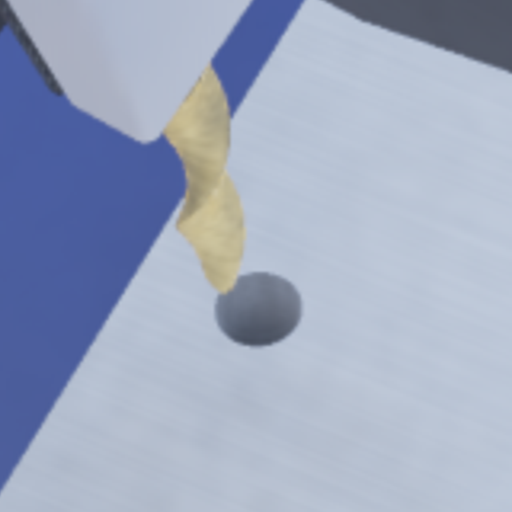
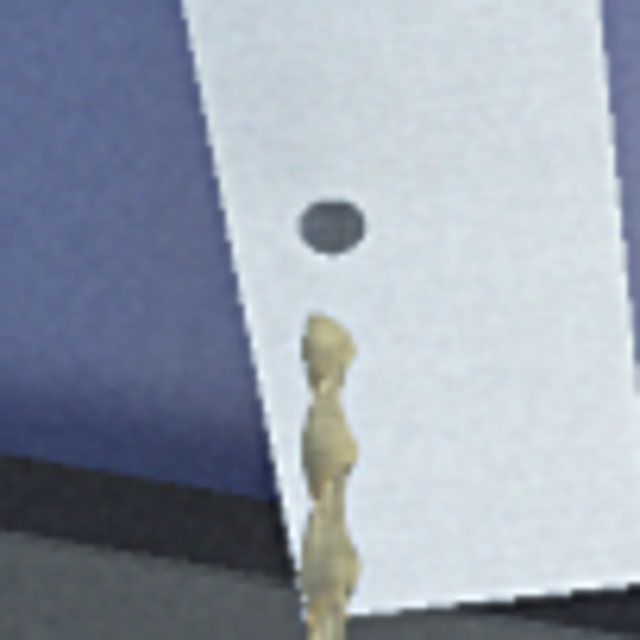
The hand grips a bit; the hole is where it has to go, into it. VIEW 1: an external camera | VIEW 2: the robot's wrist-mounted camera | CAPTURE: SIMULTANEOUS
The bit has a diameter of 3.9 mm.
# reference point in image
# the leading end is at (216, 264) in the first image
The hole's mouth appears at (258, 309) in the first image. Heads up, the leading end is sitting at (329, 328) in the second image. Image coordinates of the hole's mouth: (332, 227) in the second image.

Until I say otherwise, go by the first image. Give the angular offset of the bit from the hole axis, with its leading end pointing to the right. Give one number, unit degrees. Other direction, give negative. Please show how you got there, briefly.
Leading end at (216, 264)
10 mm back along its center line: (200, 165)
If it were straight, that would be at (200, 165)
The difference has a component of 0.1 px to the right
At about 18.36 px/mm, that's 0.1 / 18.36 = 0.0 mm
Its back end leans asin(0.0 / 10) = 0° that way
So: 0
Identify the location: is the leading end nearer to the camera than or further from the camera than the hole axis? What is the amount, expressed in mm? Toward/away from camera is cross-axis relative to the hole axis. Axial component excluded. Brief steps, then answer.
The first image: leading end at (216, 264), hole at (258, 309)
The second image: leading end at (329, 328), hole at (332, 227)
Let g be the gap along the axis, d the offset away from the first image's camera, and s the offset to the right in the first image
s ≈ -2.0 mm
In the first image it looks 2.8 mm out along the axis: 0.54 g + 0.84 d + 0.01 s = 2.8
In the second image it looks 7.0 mm out along the axis: 0.6 g - 0.59 d - 0.54 s = 7.0
Solving: g = 8.1 mm, d = -1.8 mm
So: 1.8 mm nearer
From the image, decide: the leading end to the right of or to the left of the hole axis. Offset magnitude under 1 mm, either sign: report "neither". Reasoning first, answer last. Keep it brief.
Leading end at (216, 264), hole at (258, 309)
Gap along the axis ≈ 8.1 mm
Pushed straight in, it lands at (228, 340)
Its miss has a component of 34.2 px to the left
Scale that way ≈ 17.22 px/mm
Offset = 34.2 / 17.22 = 2.0 mm
So: left
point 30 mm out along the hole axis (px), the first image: (213, 4)
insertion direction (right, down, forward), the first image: [0.00, 0.49, 0.87]
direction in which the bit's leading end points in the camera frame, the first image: [0.00, 0.49, 0.87]
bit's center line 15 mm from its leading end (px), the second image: (330, 484)
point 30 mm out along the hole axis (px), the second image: (334, 535)
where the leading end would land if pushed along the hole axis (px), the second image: (329, 256)
